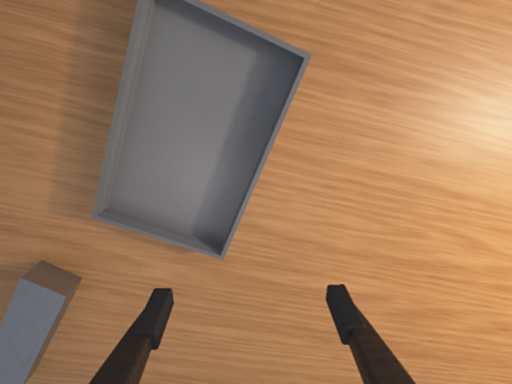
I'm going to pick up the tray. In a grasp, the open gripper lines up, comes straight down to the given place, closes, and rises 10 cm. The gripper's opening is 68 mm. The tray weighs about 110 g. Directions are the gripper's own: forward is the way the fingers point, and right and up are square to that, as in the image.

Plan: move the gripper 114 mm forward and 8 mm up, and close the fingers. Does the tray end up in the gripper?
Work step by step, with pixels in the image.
Open fingertips: (208, 188) and (289, 187)
Their height above the table: 32 mm
Way in: clear.
Between the pads: nothing. They close 9 mm short of it.
Answer: No.
